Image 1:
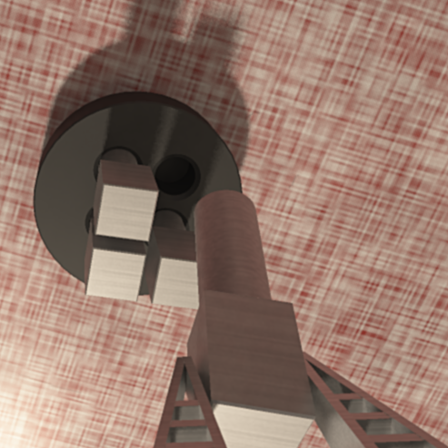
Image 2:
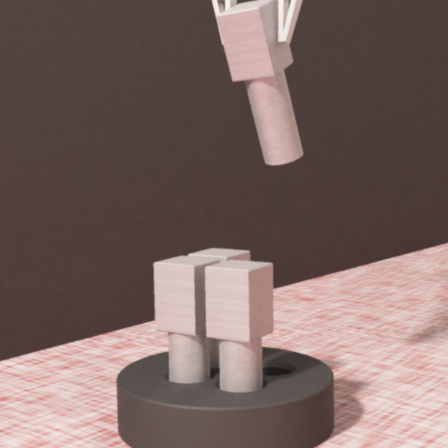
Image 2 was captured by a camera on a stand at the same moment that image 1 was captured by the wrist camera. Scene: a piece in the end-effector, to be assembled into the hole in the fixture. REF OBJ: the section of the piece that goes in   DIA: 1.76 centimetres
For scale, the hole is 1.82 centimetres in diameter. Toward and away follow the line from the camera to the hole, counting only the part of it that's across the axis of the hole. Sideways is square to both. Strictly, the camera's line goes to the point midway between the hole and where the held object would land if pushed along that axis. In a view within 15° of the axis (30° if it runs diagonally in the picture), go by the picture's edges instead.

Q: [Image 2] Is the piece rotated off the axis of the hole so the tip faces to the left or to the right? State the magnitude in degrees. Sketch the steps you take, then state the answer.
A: Tip at (284, 157)
50 mm back along its center line: (258, 49)
If it were straight, that would be at (282, 44)
The difference has a component of 24.6 px to the left
At about 2.29 px/mm, that's 24.6 / 2.29 = 10.7 mm
Its tail end leans asin(10.7 / 50) = 12° that way, so its tip points to the right
Answer: 12 deg right
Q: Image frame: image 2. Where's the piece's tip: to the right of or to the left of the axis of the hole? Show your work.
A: Tip at (284, 157), hole at (270, 368)
Gap along the axis ≈ 91.7 mm
Pushed straight in, it lands at (286, 356)
Its miss has a component of 15.6 px to the right
Scale that way ≈ 2.22 px/mm
Offset = 15.6 / 2.22 = 7.0 mm
Answer: Right
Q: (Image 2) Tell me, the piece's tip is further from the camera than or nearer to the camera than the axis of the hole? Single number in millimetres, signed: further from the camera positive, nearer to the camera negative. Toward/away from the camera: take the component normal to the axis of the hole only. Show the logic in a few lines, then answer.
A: Image 2: tip at (284, 157), hole at (270, 368)
Image 1: tip at (224, 213), hole at (175, 177)
Let g be the gap along the axis, d the offset away from image 2's camera, and s the offset to the right in image 2
s ≈ 7.0 mm
In image 2 it looks 93.4 mm out along the axis: 0.96 g + 0.28 d = 93.4
In image 1 it looks 15.2 mm out along the axis: 0.36 g - 0.93 d + 0.08 s = 15.2
Solving: g = 91.5 mm, d = 19.7 mm
Answer: 19.7
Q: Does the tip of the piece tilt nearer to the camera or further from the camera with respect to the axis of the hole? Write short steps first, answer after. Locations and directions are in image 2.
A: If it were straight, the piece would be seen about 88° from end-on
It's seen about 72° from end-on
Its tail end leans 88 - 72 = 16° nearer to the camera, so its tip points further from the camera
Answer: Further
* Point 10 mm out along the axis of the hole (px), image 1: (179, 185)
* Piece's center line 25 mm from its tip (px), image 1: (231, 276)
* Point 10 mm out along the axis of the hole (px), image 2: (270, 346)
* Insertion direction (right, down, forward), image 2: [0.02, 0.99, 0.10]
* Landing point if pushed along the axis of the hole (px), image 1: (177, 132)
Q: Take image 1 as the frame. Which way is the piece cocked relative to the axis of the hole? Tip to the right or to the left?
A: Right
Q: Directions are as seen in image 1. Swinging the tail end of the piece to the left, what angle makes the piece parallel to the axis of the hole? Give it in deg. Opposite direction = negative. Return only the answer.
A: -14
